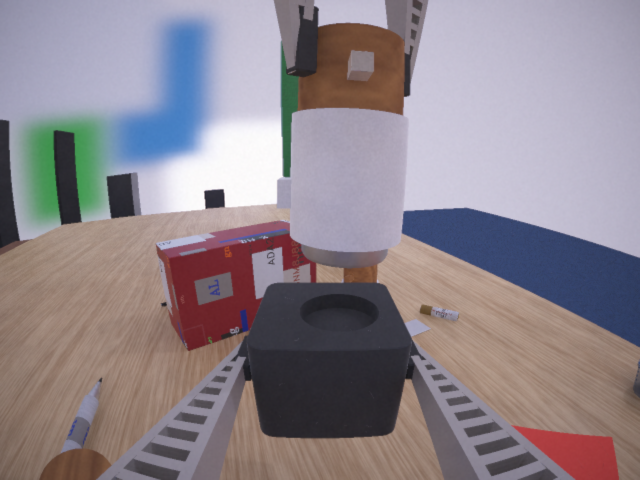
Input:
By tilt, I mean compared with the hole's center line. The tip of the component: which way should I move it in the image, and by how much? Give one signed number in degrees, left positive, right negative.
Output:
-2°
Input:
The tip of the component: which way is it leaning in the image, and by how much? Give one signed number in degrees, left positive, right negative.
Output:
2°
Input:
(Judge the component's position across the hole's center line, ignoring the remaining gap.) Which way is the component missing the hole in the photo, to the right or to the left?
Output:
It's missing it to the right.
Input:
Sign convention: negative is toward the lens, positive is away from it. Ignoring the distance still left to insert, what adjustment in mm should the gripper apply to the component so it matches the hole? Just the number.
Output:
1.5
